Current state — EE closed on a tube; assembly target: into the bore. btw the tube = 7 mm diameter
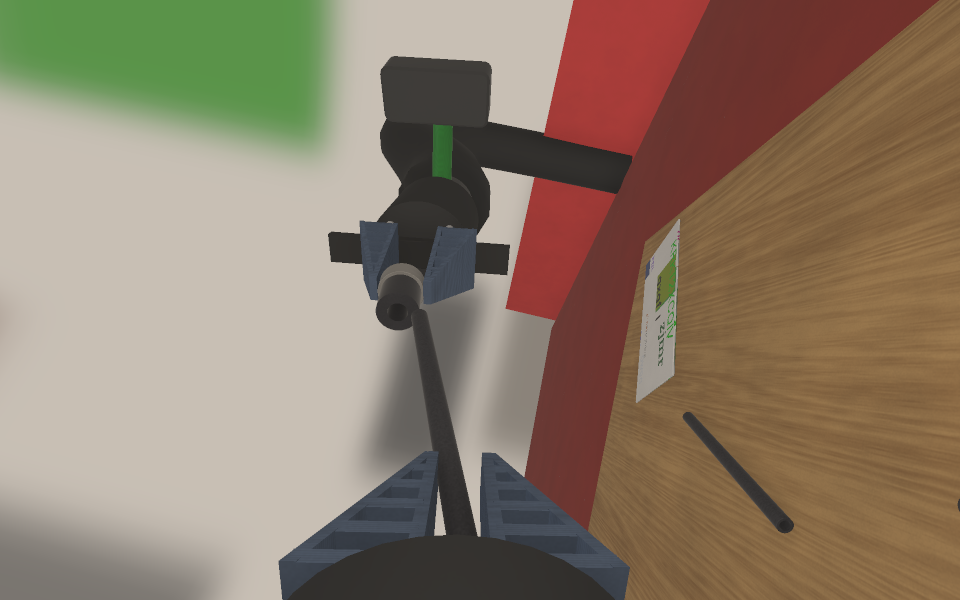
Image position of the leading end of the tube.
[419, 316]
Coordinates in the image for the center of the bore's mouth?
[397, 312]
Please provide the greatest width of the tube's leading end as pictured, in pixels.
17 px
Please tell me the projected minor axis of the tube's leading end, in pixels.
14 px
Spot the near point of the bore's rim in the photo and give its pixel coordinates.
[398, 303]
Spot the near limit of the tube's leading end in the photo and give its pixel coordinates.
[420, 308]
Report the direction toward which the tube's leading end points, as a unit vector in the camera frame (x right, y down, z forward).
[-0.21, -0.46, 0.86]
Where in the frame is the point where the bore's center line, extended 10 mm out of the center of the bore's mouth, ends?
[395, 323]
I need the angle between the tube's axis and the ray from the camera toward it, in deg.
30.2°
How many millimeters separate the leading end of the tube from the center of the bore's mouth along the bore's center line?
11.5 mm
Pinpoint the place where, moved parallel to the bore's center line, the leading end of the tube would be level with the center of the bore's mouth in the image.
[420, 303]
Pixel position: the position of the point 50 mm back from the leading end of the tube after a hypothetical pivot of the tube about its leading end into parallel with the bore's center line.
[412, 393]
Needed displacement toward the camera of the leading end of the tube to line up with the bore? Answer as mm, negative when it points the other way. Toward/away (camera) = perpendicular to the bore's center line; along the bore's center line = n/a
-6.1
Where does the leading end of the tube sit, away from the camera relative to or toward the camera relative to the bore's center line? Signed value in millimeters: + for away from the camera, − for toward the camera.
-6.1
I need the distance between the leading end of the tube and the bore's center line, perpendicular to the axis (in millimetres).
11.2 mm
